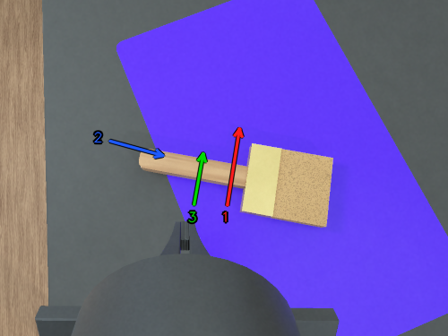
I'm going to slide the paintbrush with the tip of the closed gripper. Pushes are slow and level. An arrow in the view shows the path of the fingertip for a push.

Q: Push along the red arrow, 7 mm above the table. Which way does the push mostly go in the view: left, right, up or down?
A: up

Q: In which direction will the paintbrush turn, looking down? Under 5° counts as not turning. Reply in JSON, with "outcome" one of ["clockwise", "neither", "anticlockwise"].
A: {"outcome": "clockwise"}
